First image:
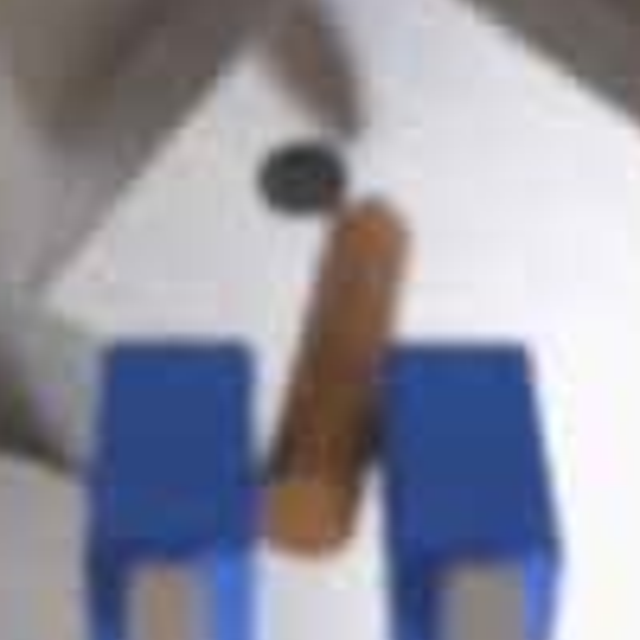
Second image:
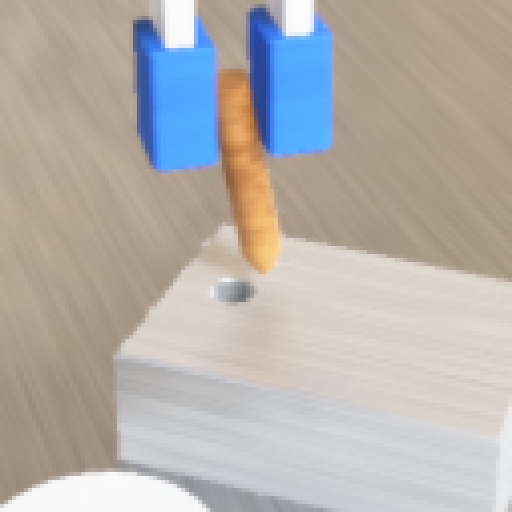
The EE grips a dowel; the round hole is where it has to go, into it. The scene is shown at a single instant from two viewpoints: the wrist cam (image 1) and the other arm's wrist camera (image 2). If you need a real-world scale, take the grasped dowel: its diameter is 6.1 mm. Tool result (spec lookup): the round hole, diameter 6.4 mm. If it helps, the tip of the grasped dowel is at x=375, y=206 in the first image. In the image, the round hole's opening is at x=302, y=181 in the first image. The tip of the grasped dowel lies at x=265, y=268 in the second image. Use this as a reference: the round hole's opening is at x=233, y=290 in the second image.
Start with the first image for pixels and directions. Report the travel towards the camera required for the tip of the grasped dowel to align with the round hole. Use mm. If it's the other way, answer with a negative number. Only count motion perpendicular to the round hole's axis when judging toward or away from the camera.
+0.4
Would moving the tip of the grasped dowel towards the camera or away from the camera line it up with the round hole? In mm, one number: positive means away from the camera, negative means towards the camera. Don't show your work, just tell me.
-0.4
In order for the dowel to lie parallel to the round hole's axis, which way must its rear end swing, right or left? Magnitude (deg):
9.5 degrees right
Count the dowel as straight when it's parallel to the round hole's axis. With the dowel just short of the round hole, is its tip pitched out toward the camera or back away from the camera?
Back away from the camera
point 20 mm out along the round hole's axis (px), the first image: x=307, y=365
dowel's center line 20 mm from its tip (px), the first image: x=334, y=390
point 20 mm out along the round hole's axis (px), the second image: x=231, y=171
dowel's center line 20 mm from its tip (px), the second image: x=241, y=151
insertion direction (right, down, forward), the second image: [-0.04, 0.88, 0.48]
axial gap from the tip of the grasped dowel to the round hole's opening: 3.0 mm
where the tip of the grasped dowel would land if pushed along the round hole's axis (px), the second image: x=265, y=285
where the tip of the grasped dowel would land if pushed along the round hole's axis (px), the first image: x=373, y=182
